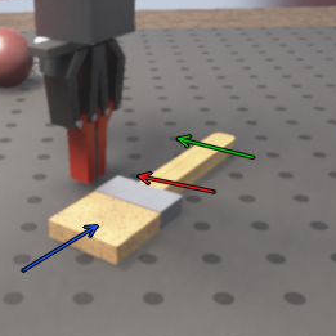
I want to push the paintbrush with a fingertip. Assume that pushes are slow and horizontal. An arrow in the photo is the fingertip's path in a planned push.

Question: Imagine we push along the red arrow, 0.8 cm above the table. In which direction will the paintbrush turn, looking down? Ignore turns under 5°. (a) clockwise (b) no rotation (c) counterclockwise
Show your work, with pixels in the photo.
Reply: The push goes from (214, 191) to (139, 176).
In the photo, it goes mostly left.
The center of mass is at (149, 194).
The push's line passes above the center of mass.
Pushing left, above the center of mass, turns it counterclockwise.
Answer: c
